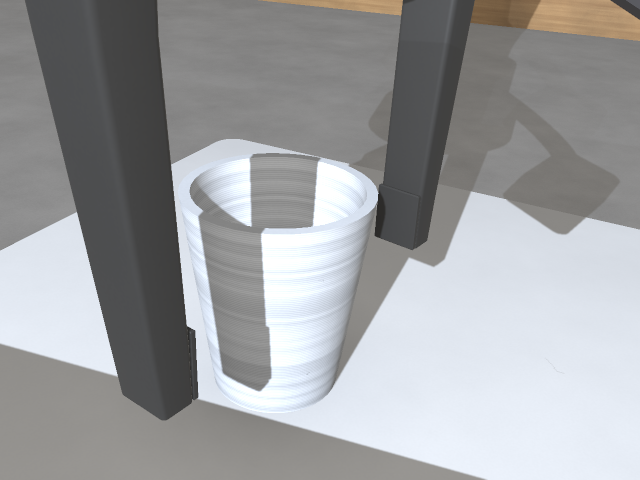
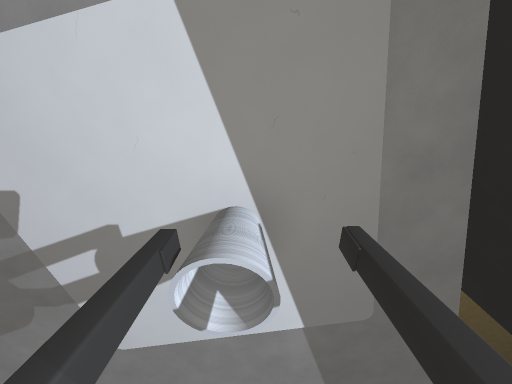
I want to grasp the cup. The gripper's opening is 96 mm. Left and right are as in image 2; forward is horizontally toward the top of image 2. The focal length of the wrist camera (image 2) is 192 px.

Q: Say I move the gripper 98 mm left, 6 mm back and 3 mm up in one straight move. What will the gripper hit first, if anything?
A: The cup

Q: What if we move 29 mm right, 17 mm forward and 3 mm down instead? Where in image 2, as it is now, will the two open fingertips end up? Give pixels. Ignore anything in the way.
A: (226, 212) and (395, 210)

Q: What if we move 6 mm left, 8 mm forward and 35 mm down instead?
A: (186, 201) and (314, 199)

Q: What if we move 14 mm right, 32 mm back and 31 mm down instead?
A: (216, 248) and (335, 246)
